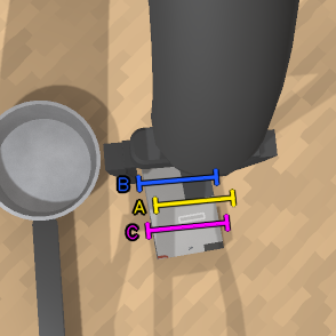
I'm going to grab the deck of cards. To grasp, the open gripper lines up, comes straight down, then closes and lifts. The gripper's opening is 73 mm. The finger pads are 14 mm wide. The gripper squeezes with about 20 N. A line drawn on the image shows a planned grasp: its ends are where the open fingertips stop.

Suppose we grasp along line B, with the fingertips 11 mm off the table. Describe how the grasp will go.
It's held firmly, and lifts cleanly.
